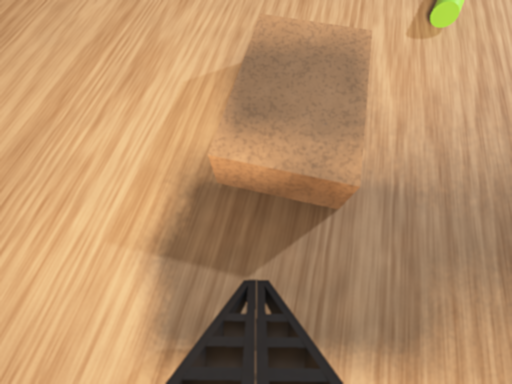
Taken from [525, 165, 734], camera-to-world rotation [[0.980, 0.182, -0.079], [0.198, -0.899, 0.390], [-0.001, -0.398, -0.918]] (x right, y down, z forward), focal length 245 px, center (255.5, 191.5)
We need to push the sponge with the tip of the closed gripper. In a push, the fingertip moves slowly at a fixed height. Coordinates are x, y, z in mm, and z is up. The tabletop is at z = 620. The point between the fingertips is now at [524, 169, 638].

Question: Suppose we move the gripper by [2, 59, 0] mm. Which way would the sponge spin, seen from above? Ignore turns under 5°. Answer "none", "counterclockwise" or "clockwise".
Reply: none

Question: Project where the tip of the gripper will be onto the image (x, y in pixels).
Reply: [286, 152]

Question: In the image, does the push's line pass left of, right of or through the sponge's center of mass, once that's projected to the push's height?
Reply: Through it

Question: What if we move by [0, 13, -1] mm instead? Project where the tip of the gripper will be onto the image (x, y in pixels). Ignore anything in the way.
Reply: [263, 251]

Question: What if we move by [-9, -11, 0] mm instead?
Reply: [225, 314]
